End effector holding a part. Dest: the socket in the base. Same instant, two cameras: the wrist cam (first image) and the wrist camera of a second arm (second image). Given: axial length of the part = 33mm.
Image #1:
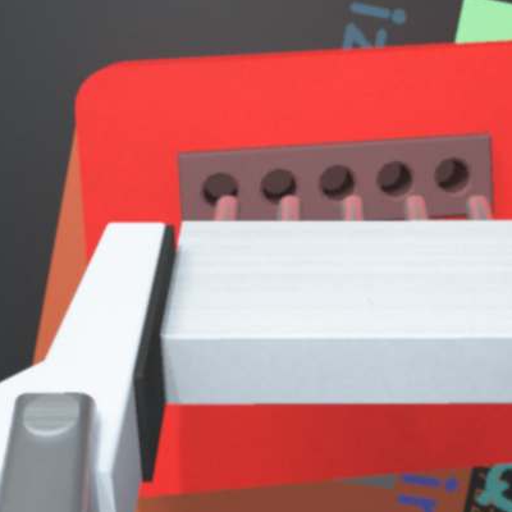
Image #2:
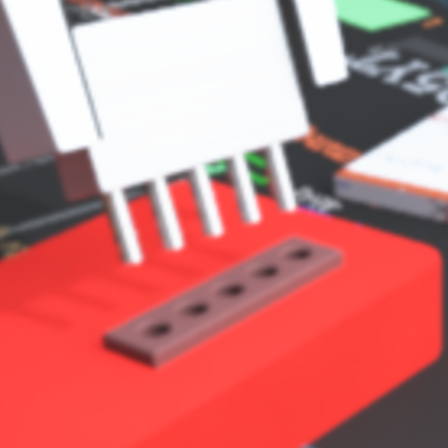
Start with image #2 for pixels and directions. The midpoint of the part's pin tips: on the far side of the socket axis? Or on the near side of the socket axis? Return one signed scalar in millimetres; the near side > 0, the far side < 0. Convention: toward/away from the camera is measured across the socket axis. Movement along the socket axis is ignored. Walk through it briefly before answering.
Leading end at (212, 234), socket at (228, 289)
Gap along the axis ≈ 9.0 mm
Pushed straight in, it lands at (218, 288)
Its miss has a component of 1.3 px to the far side
Scale that way ≈ 2.83 px/mm
Offset = 1.3 / 2.83 = 0.5 mm
Answer: -0.5
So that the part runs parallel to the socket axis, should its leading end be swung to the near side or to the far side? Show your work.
If it were straight, the part would be seen about 66° from end-on
It's seen about 86° from end-on
Its back end leans 86 - 66 = 20° to the far side, so its leading end points to the near side
Answer: far side
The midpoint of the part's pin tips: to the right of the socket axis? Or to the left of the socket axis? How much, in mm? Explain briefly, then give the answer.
Leading end at (212, 234), socket at (228, 289)
Gap along the axis ≈ 9.0 mm
Pushed straight in, it lands at (218, 288)
Its miss has a component of 10.0 px left
Scale that way ≈ 6.46 px/mm
Offset = 10.0 / 6.46 = 1.5 mm
Answer: 1.5 mm left
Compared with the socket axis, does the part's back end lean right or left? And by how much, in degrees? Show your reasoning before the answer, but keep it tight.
Leading end at (212, 234)
30 mm back along its center line: (157, 34)
If it were straight, that would be at (193, 36)
The difference has a component of 37.0 px left
At about 7.01 px/mm, that's 37.0 / 7.01 = 5.3 mm
Its back end leans asin(5.3 / 30) = 10° that way, so its leading end points right
Answer: 10° left
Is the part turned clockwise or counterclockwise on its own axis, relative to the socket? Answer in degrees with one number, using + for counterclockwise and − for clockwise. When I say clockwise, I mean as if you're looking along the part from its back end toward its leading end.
-2
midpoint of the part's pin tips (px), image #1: (352, 206)
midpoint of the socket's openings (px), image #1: (338, 185)
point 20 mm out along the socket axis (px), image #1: (357, 210)
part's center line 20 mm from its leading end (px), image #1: (359, 298)
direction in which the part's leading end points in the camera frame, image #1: [-0.01, -0.45, 0.89]
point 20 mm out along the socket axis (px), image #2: (216, 166)
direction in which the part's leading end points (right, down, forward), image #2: [0.25, 0.93, 0.26]
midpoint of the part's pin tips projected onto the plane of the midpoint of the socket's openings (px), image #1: (344, 194)
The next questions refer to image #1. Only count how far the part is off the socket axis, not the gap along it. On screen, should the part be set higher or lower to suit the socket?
higher
